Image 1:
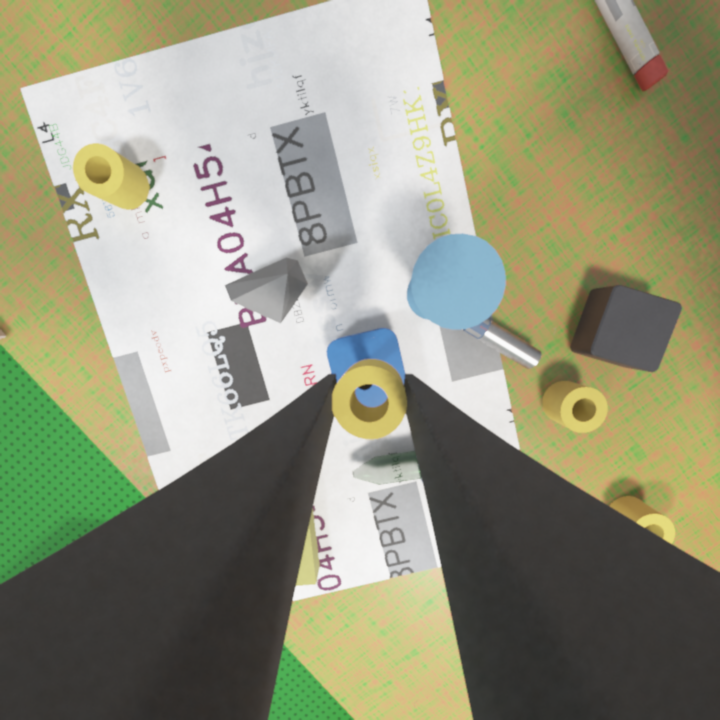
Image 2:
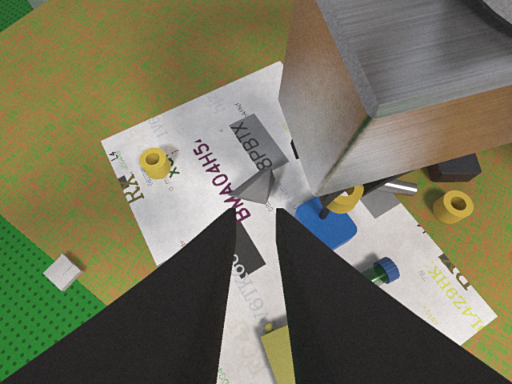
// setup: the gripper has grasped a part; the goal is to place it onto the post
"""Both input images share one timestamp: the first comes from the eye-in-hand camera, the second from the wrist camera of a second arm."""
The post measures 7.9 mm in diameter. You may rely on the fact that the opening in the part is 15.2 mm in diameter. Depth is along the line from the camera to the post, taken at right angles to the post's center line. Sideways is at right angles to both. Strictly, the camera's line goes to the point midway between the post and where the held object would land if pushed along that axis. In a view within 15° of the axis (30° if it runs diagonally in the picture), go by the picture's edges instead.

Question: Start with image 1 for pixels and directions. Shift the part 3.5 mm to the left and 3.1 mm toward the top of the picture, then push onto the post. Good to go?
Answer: No. Swing the part's tail end 3° to the right, pivoting on its leading end. Then make that move, and guide it straight on.
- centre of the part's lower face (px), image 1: (372, 390)
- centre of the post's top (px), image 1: (364, 381)
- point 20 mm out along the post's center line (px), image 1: (363, 391)
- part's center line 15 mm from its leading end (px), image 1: (370, 399)
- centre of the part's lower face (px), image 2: (339, 197)
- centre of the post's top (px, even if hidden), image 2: (332, 197)
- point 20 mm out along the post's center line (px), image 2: (338, 187)
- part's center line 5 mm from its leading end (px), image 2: (340, 195)
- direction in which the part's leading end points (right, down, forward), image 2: [0.06, 0.39, 0.92]
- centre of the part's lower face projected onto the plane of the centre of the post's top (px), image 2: (338, 199)
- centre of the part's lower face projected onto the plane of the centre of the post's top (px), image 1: (371, 388)
